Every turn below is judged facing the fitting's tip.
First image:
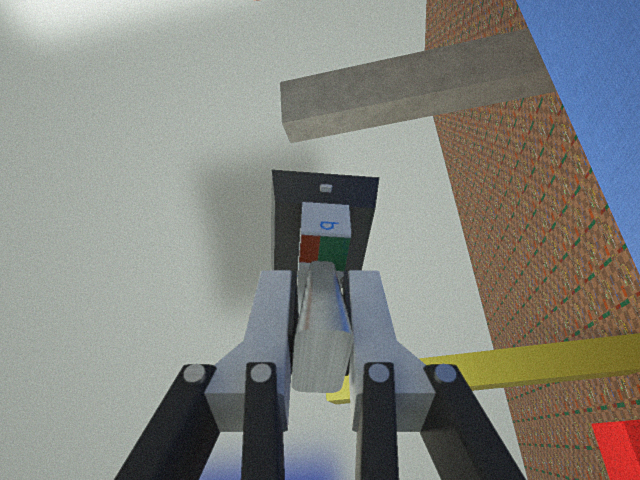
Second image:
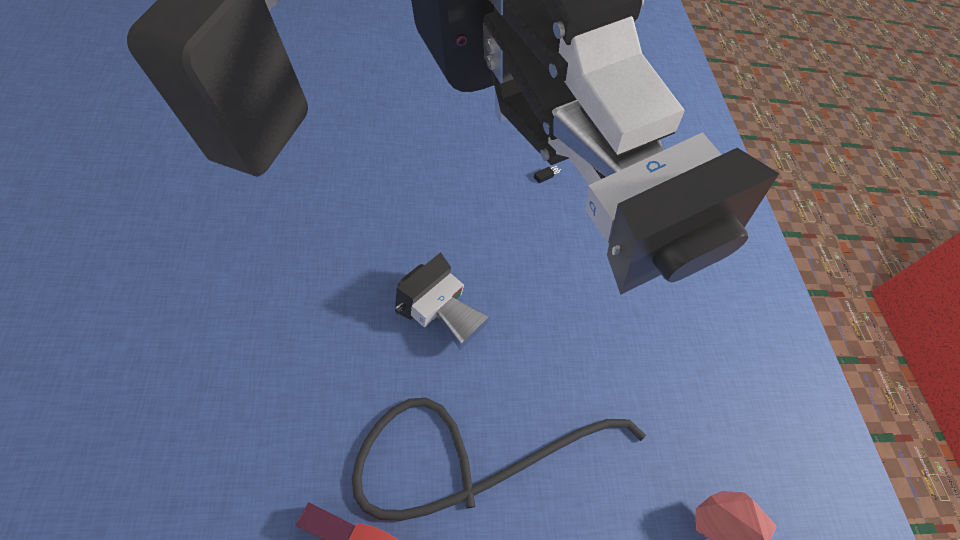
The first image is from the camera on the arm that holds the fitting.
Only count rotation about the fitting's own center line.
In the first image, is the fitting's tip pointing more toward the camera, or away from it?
Away

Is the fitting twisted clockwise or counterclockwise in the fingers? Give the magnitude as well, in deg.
Counterclockwise, 5 deg
